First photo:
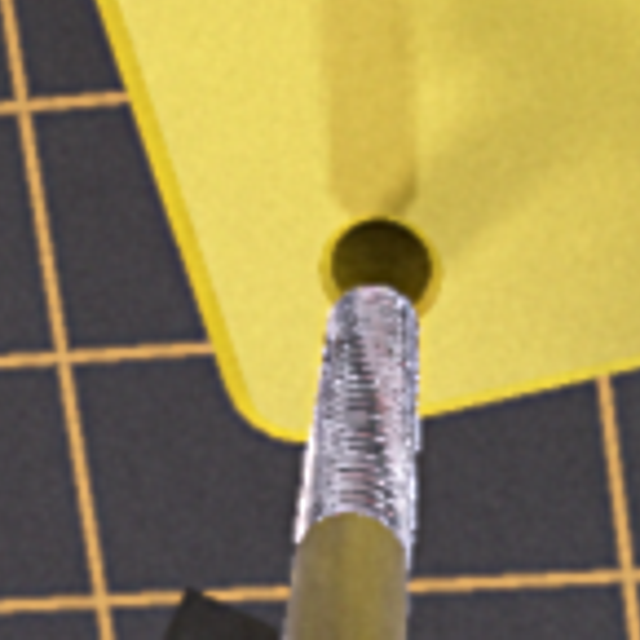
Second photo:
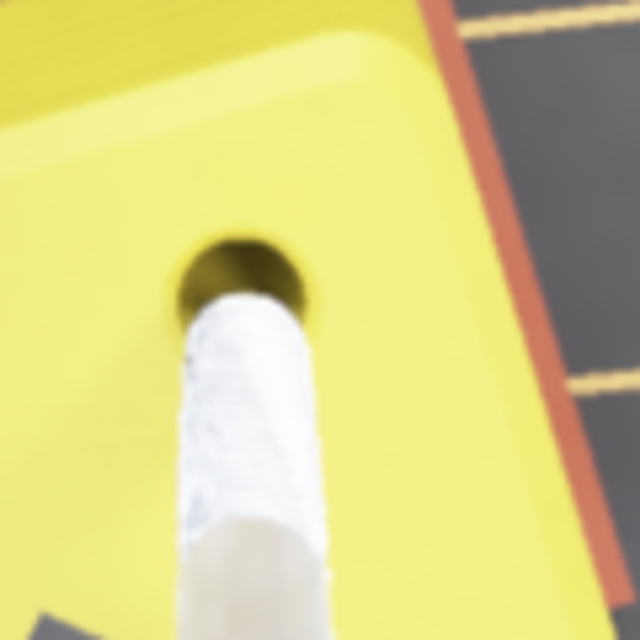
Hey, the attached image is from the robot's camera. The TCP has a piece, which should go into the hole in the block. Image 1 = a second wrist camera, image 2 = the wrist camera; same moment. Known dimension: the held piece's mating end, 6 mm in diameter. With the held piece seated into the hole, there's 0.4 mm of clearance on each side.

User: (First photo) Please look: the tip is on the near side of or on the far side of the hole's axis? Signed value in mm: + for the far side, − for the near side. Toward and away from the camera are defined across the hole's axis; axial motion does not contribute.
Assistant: 0
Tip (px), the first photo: (373, 328)
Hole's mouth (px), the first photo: (380, 272)
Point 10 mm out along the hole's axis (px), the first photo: (373, 351)
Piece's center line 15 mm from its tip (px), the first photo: (360, 468)
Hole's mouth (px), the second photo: (242, 308)
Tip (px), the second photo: (246, 355)
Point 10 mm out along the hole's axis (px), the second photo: (244, 387)
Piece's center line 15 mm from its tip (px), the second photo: (249, 493)
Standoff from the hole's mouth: 7 mm
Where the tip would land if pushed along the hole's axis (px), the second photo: (244, 303)
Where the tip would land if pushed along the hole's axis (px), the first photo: (378, 275)

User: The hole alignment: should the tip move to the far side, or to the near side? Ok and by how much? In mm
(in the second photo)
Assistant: 0 mm

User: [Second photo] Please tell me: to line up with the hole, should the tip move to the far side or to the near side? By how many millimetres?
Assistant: 0 mm
